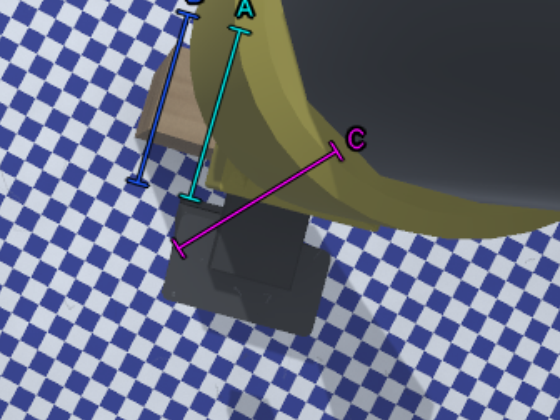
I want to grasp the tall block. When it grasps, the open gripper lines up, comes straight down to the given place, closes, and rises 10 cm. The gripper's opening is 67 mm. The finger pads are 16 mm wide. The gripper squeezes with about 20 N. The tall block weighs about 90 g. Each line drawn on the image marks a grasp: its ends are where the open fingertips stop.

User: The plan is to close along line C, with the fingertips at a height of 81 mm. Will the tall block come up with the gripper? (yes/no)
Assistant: no
